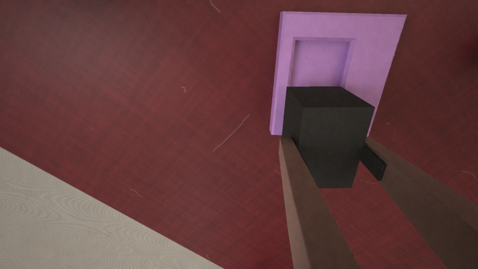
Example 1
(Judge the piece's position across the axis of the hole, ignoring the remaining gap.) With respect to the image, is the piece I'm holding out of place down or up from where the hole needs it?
down
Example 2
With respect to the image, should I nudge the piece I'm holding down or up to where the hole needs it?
up
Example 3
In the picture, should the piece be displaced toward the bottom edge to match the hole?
No
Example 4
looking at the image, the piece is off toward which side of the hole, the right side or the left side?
the left side
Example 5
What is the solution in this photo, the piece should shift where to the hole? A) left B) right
B
